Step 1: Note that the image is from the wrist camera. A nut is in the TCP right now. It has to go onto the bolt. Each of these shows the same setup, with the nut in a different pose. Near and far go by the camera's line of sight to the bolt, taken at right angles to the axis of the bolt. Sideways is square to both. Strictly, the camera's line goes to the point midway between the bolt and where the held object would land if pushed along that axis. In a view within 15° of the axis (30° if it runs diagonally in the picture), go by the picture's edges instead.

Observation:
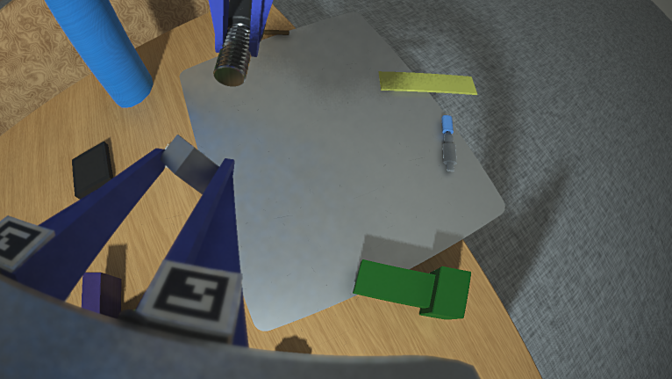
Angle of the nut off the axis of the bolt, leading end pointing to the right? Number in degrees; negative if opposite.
+24.7

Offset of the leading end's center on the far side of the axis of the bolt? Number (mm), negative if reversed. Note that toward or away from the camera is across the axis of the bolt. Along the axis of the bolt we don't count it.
+11

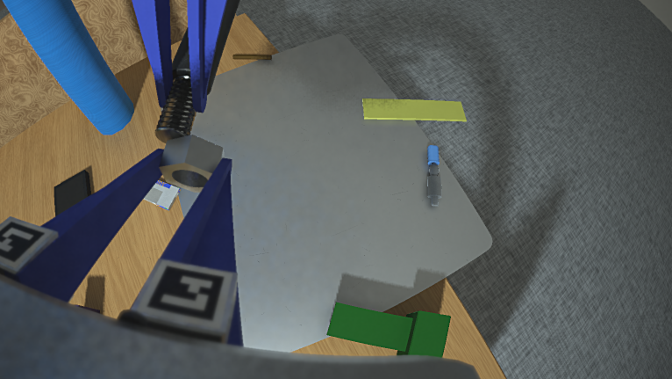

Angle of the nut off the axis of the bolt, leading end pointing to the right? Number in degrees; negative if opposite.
+0.5

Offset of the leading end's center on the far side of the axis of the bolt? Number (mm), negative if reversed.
+4

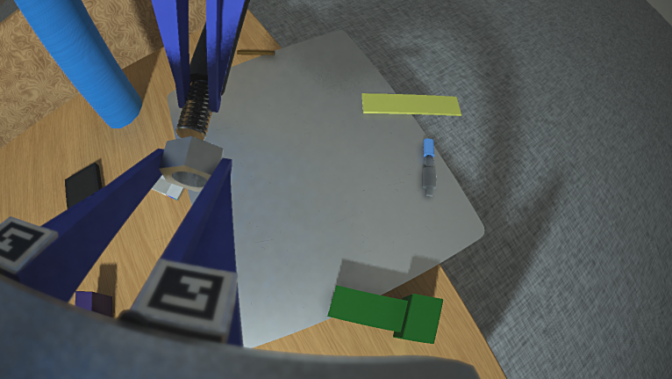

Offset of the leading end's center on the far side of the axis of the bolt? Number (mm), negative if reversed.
-11

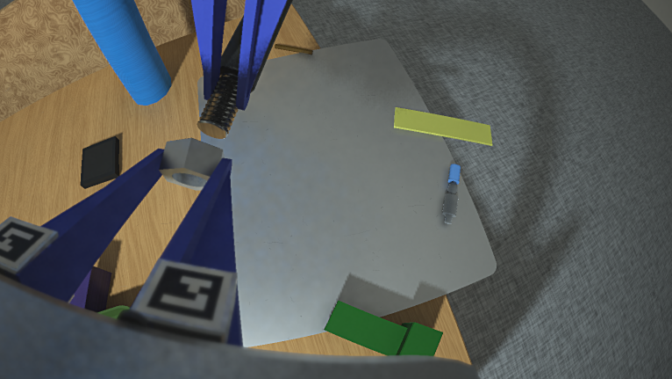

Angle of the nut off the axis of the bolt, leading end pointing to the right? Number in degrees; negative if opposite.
-8.6

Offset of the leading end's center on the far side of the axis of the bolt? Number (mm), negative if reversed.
-2

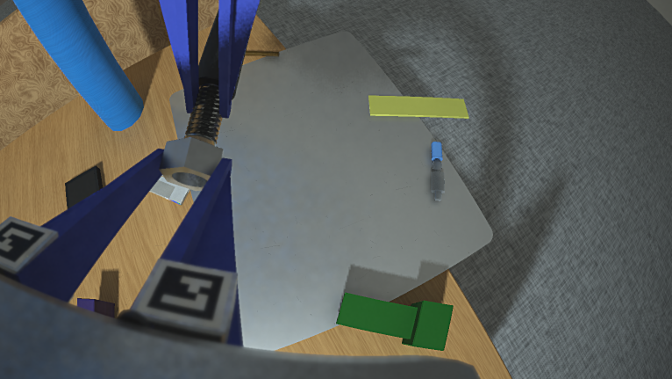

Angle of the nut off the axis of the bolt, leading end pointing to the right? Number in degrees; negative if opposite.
0.0

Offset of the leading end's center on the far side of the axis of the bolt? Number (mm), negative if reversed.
-3

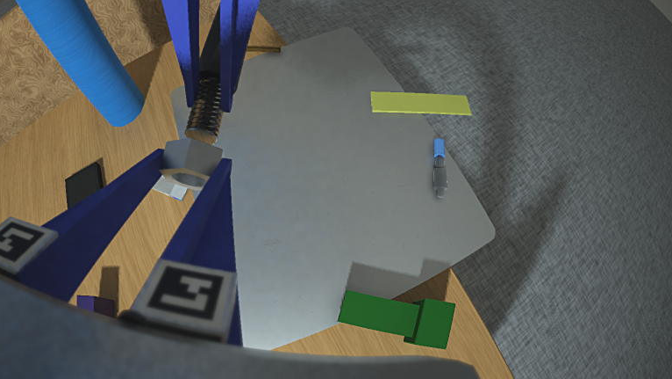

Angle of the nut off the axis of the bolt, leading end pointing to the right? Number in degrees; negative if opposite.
0.0

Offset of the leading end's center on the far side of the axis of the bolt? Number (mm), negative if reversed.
0

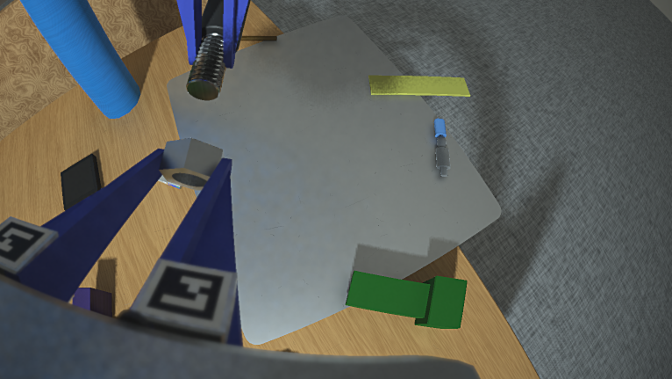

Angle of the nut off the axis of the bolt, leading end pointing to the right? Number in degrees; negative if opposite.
+1.3

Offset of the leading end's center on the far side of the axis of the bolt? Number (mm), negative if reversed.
+14

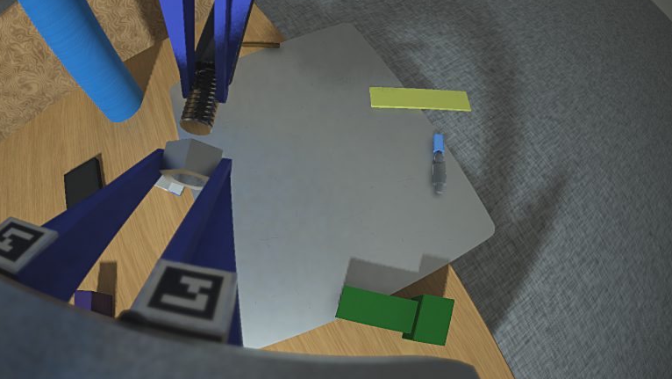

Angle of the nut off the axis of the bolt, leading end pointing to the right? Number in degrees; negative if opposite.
+0.1

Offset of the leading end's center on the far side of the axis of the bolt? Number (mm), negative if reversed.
+2
